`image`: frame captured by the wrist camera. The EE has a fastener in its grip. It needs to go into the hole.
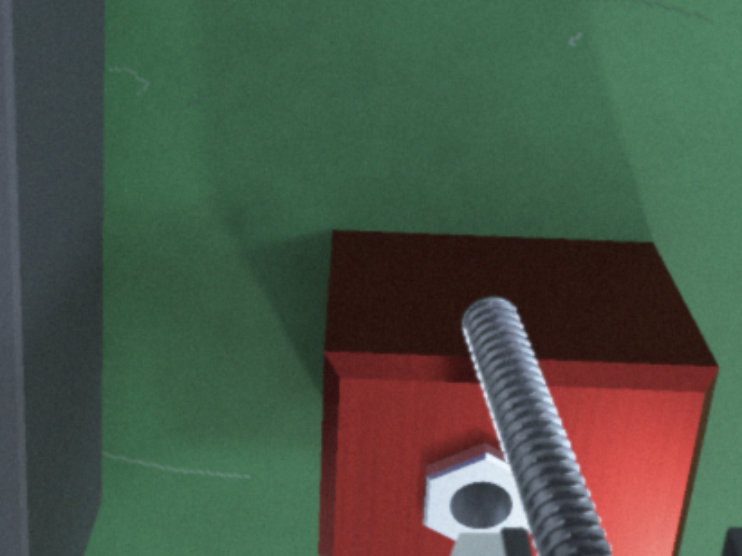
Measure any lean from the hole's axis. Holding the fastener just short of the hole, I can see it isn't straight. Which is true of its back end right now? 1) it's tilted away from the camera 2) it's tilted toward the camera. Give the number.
1
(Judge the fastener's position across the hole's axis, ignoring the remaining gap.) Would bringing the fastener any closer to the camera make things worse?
Yes
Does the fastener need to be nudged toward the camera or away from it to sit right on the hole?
Away from it
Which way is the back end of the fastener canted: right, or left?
It's canted right.
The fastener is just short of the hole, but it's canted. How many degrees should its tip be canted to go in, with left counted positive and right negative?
-7°
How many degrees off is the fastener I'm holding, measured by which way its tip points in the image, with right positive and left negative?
-7°
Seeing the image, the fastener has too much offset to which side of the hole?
The right
